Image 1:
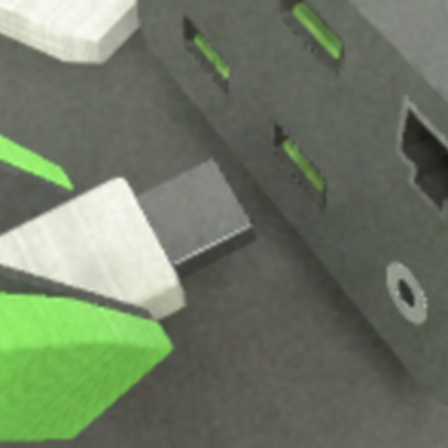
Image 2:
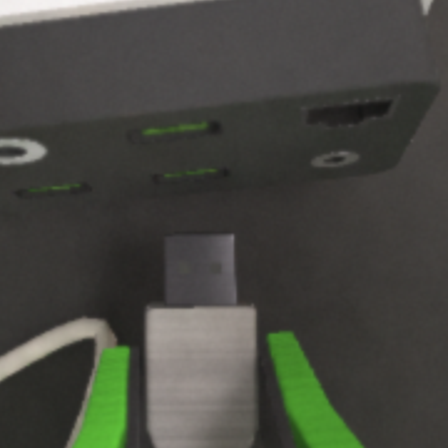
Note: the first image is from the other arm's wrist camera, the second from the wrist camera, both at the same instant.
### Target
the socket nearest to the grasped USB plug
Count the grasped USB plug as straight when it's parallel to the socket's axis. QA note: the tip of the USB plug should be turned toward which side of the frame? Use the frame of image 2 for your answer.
Left
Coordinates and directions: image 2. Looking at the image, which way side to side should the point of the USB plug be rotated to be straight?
Left
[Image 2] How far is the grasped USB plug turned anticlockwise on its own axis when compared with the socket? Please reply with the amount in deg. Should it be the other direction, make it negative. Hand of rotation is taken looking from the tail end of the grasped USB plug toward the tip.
-6.1
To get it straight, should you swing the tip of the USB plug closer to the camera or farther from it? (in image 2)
farther
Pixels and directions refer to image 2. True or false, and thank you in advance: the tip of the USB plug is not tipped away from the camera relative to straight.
True
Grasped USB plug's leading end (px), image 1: (235, 198)
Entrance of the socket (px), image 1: (298, 164)
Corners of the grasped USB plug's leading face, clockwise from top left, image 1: (213, 156), (253, 224), (257, 240), (218, 174)
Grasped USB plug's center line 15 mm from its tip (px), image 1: (135, 249)
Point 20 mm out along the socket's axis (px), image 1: (169, 219)
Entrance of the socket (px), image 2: (191, 175)
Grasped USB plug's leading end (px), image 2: (199, 233)
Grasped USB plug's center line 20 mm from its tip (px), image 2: (200, 353)
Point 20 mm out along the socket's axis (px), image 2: (201, 290)
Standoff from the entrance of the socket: 10.2 mm
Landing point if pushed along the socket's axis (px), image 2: (194, 176)
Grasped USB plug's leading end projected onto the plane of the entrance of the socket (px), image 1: (299, 171)
